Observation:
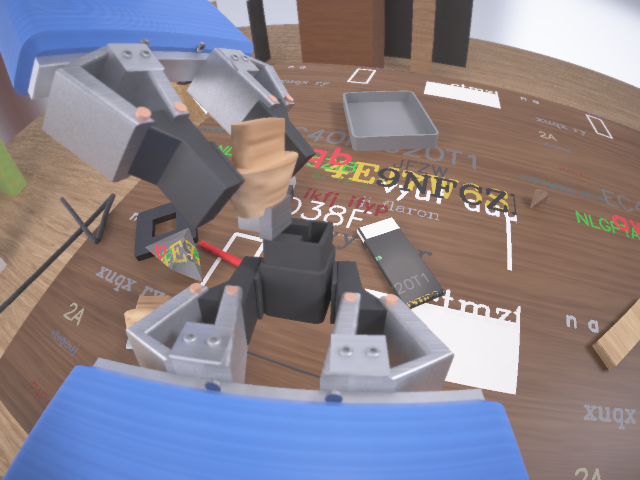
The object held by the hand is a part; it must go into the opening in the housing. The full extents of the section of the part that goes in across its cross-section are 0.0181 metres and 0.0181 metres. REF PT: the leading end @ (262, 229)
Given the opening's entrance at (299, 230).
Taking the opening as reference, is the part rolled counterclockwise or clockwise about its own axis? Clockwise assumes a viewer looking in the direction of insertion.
Clockwise
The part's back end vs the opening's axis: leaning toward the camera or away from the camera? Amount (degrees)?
Away, 1°
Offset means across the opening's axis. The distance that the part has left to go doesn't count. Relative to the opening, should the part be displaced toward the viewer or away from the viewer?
Away from the viewer
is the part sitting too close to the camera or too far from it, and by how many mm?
too close to the camera, 3 mm
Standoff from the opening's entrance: 2 mm
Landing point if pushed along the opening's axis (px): (262, 234)
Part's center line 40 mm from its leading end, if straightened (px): (259, 129)
